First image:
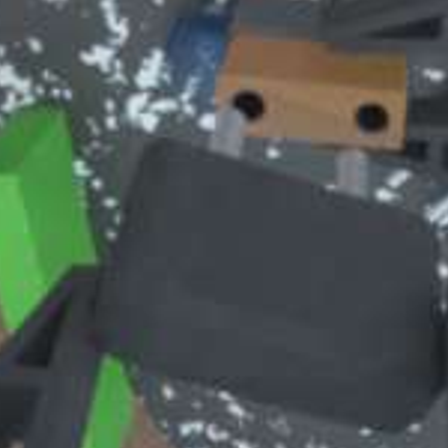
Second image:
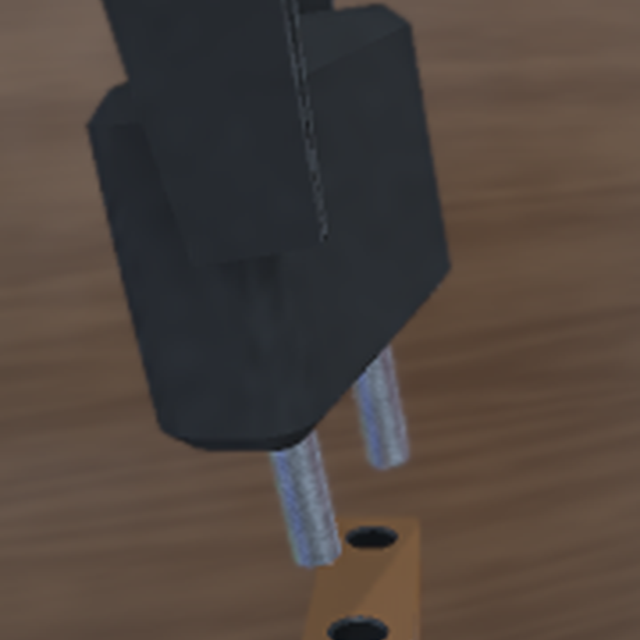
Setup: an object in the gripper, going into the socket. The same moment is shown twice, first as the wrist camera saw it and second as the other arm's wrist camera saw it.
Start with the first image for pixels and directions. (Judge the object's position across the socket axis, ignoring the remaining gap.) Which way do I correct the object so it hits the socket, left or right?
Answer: right
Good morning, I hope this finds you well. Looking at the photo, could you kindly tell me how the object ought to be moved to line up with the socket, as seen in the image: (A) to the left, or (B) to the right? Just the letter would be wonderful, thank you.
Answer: B
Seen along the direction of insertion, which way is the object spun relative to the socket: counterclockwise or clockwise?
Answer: It's spun clockwise.
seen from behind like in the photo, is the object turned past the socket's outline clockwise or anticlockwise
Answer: clockwise
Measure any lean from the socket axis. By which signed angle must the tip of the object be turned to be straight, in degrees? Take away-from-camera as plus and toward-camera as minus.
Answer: +8°
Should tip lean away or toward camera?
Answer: away
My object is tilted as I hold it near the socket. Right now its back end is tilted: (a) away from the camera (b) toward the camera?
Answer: a
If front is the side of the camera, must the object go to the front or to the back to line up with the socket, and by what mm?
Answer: To the front, 1 mm.
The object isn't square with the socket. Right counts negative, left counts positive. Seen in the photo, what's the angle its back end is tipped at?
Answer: -4°
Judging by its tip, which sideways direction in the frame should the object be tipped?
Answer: Right
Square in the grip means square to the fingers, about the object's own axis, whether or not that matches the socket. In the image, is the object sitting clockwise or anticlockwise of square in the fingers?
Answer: clockwise
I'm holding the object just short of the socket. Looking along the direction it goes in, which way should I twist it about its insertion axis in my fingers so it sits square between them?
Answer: Counterclockwise
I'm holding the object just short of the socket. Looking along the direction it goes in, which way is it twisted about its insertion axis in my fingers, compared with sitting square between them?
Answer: Clockwise
